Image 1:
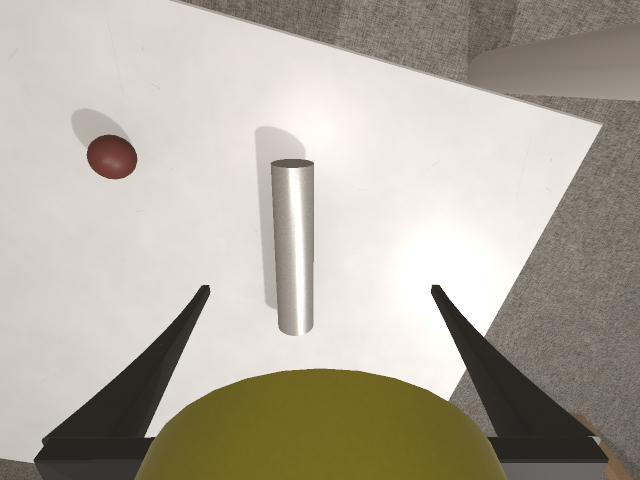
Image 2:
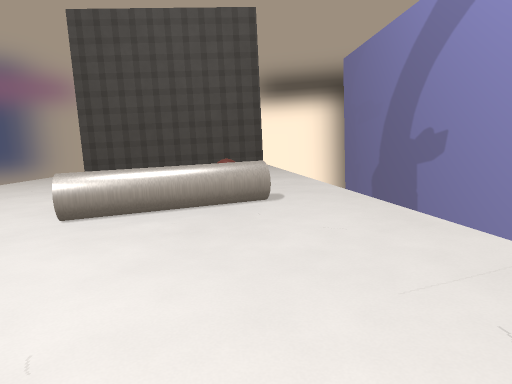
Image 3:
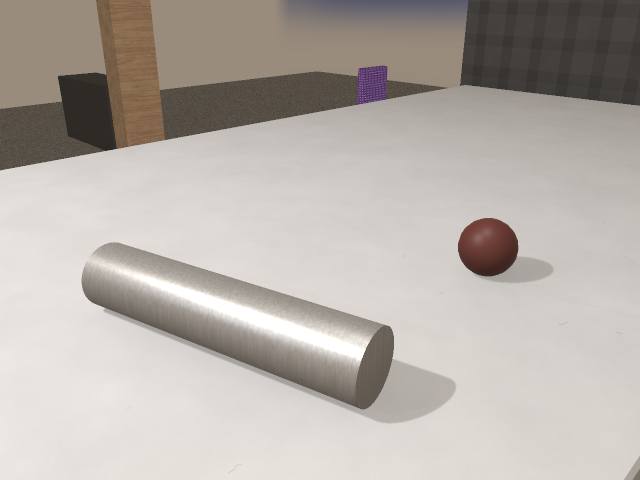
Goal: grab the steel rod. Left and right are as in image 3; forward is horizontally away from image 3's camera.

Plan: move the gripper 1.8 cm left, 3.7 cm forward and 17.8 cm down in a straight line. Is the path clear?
Yes
